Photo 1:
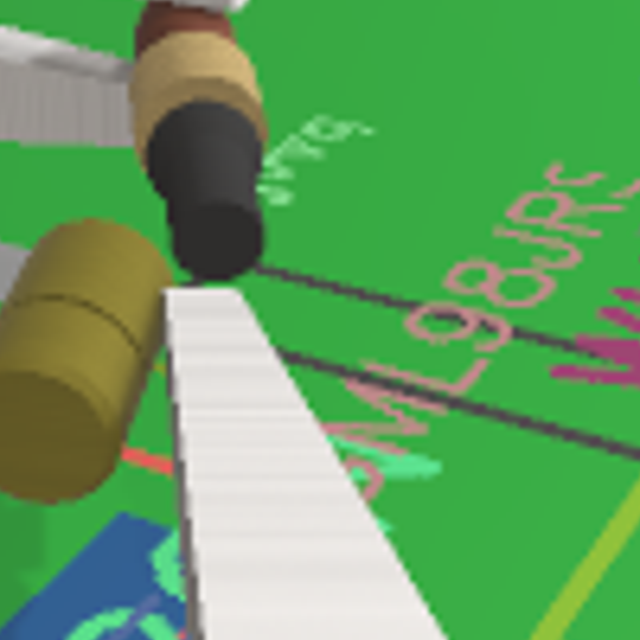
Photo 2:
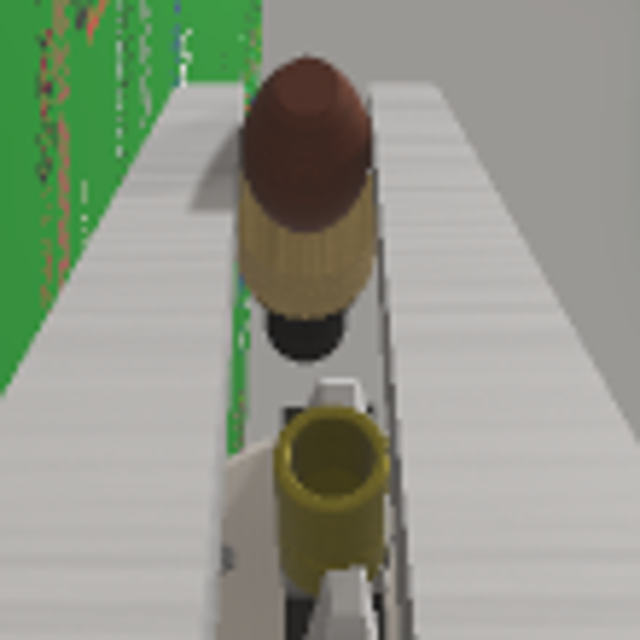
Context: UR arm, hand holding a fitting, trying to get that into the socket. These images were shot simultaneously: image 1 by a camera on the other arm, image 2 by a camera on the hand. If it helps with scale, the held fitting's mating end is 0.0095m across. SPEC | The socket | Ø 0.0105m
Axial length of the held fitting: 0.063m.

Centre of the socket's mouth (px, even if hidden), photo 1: (100, 286)
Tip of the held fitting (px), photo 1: (218, 242)
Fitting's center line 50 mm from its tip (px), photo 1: (184, 42)
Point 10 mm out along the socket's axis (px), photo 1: (122, 235)
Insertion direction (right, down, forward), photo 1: [-0.23, 0.44, -0.87]
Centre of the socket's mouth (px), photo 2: (331, 455)
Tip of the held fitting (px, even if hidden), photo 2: (305, 324)
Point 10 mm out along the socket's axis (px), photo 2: (330, 412)
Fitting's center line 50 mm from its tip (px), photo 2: (306, 146)
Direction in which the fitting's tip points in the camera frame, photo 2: [-0.02, 0.52, 0.85]
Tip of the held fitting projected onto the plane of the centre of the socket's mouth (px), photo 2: (307, 394)
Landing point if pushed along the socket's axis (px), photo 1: (190, 322)

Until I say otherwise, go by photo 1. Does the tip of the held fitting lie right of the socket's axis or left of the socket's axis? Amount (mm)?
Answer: Right, 9 mm

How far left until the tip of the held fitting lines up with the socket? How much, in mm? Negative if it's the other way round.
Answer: 9

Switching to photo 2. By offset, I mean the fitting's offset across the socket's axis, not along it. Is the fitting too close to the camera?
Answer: No.

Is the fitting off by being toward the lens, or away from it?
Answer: Away from the lens, 8 mm.

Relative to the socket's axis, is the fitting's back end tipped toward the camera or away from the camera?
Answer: Toward

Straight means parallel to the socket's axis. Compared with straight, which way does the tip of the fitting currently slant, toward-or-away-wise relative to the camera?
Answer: Away from the camera
